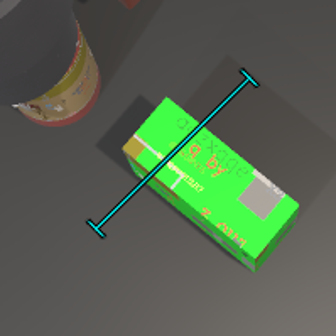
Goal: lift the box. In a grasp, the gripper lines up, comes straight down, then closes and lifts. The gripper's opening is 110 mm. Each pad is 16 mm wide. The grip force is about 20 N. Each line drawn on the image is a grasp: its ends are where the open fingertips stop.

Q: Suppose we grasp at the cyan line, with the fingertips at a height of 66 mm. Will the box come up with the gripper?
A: Yes
